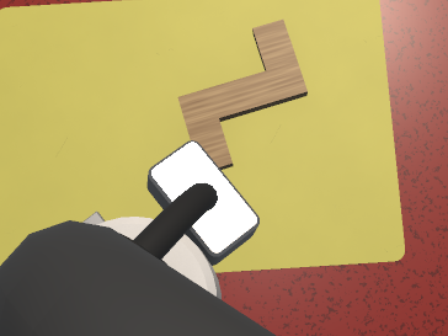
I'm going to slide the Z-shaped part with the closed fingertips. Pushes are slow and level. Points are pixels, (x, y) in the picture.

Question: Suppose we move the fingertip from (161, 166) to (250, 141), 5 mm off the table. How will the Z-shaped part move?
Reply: It slides, and turns counterclockwise by about 25° (seen from above).
